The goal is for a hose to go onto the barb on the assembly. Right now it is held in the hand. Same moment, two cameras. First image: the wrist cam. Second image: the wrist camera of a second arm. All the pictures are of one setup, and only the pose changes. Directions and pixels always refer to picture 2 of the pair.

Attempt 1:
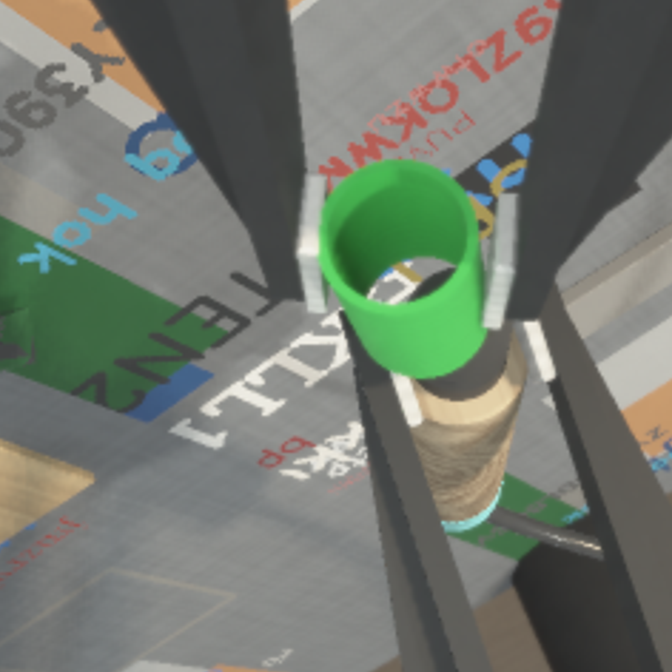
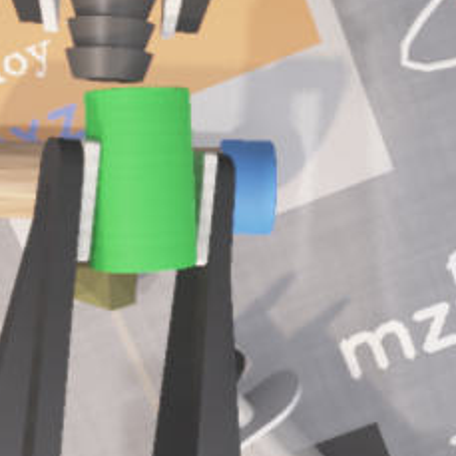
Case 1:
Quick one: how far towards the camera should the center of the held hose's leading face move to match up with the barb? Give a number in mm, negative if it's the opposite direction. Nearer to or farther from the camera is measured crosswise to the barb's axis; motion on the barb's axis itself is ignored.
0
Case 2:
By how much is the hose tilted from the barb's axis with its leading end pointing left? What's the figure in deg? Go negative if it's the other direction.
+5
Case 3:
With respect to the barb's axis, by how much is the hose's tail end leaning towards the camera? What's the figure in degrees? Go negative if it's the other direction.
+1
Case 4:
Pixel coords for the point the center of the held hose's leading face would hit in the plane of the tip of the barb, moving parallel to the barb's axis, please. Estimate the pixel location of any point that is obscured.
(137, 81)

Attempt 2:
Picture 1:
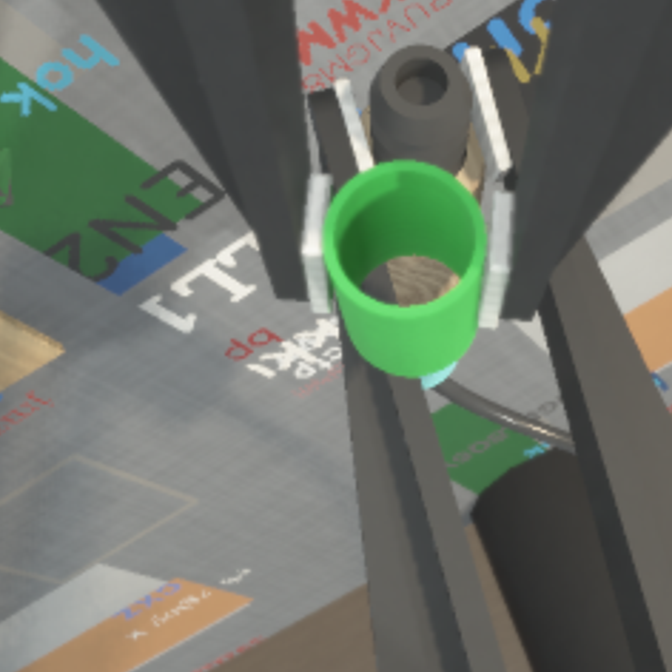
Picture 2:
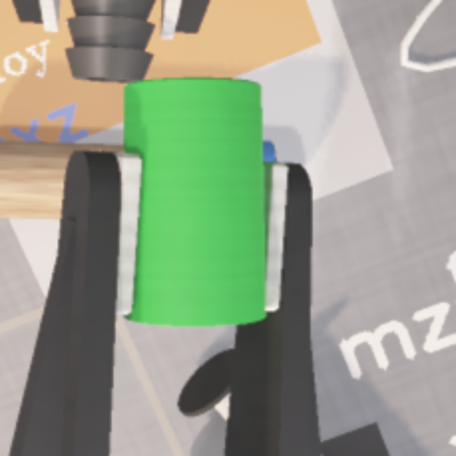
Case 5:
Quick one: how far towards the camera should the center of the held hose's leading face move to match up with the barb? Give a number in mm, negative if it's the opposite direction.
-32
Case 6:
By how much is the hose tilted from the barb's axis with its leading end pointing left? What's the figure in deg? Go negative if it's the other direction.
+3
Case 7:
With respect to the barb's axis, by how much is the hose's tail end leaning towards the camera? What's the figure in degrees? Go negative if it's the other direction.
+3
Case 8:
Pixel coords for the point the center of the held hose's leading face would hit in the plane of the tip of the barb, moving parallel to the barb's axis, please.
(193, 65)
